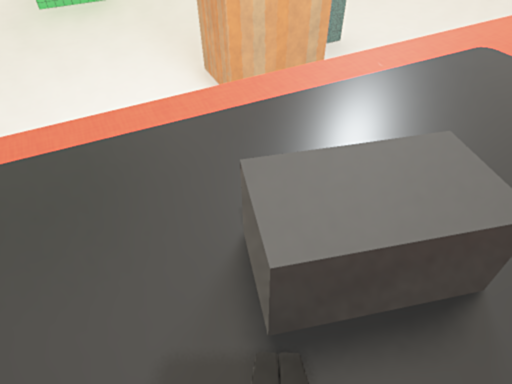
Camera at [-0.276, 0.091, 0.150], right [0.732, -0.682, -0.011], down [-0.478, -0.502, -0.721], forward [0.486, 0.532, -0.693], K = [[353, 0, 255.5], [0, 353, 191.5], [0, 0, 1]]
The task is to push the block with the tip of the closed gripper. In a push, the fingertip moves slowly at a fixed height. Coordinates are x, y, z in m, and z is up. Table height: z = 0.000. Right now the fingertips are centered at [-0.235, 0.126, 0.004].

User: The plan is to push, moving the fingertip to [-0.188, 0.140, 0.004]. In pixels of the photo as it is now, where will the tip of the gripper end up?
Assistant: [324, 272]

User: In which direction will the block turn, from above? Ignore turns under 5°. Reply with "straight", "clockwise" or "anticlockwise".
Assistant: clockwise
